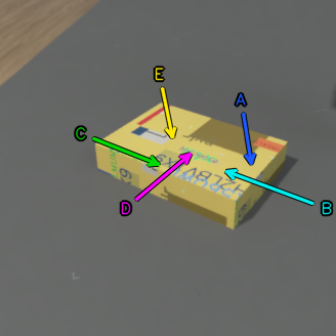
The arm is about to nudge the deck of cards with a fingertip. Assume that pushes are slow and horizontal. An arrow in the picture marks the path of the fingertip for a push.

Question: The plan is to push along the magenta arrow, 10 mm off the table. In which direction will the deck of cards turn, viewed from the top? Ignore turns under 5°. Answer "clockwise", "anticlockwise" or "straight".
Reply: straight
